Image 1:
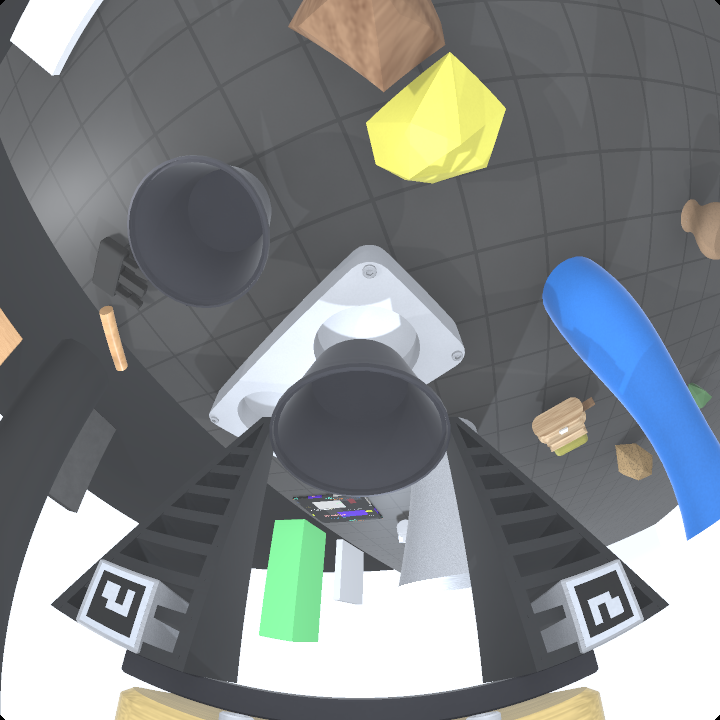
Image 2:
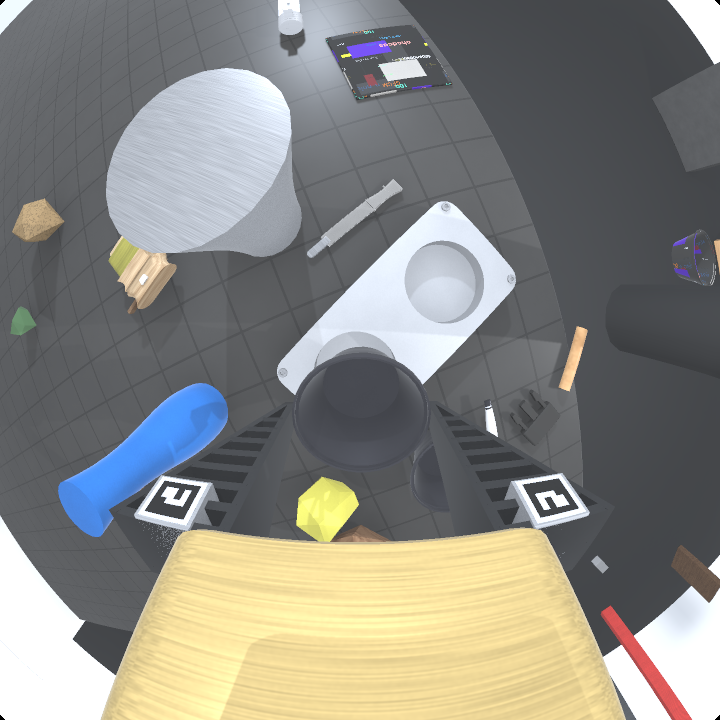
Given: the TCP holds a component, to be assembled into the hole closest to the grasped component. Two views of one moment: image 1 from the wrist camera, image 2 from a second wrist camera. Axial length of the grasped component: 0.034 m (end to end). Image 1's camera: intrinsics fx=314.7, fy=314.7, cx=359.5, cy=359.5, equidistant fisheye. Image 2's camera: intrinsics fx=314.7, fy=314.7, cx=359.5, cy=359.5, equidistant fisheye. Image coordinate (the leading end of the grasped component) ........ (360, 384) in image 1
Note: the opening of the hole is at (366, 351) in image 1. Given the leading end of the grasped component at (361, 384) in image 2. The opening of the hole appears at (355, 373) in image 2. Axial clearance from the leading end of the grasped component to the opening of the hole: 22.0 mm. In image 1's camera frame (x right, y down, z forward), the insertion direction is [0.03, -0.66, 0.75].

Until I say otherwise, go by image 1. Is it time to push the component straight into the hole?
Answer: Not yet. Swing the component's back end 11 deg to the far side, pivoting on its leading end. Then push it straight in.
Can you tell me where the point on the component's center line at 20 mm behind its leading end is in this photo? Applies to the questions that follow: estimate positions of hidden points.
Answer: (360, 416)
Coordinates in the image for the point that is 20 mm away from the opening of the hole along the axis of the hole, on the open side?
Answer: (366, 382)
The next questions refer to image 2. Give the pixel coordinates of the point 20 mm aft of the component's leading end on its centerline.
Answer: (361, 403)
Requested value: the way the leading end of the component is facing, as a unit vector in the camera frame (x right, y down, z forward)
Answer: [0.00, -0.36, 0.93]
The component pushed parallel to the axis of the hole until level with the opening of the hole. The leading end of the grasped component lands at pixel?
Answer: (360, 375)
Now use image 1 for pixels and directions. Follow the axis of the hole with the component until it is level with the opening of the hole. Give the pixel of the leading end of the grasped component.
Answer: (361, 349)
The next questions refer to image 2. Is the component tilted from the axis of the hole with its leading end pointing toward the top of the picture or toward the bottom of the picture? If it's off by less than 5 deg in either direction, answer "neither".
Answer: up
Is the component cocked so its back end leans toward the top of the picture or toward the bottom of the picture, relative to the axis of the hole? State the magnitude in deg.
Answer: 11 deg down
